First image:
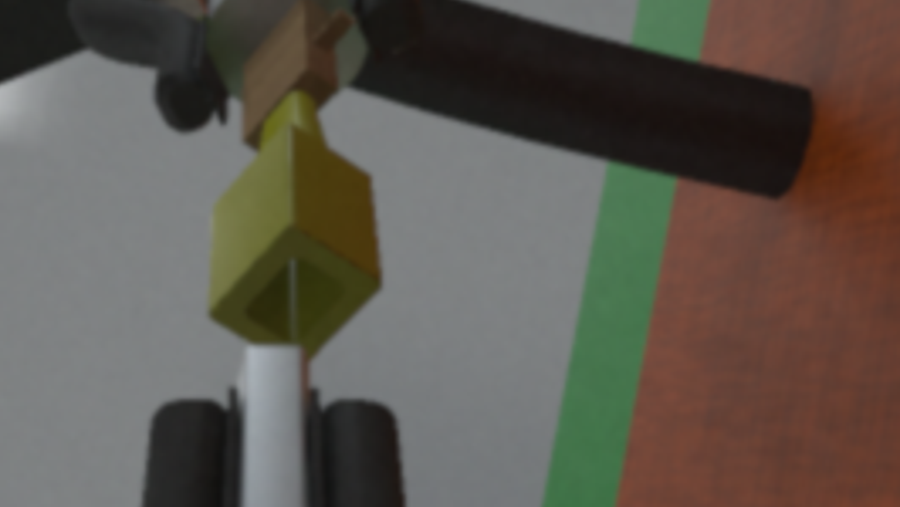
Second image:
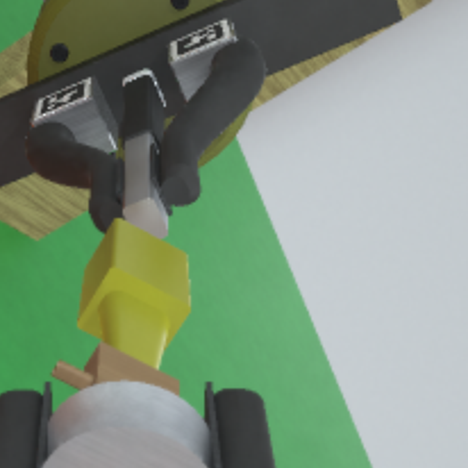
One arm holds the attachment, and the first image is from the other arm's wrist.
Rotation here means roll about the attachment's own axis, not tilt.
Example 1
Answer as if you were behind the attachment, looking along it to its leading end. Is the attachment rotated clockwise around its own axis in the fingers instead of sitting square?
yes
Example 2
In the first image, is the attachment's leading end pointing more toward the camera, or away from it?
toward
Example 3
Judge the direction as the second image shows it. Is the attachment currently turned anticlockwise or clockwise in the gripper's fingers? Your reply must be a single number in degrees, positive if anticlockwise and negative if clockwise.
-30
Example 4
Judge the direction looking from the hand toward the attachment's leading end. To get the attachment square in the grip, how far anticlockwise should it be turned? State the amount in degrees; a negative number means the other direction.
30
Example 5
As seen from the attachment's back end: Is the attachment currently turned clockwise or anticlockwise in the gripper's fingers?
clockwise
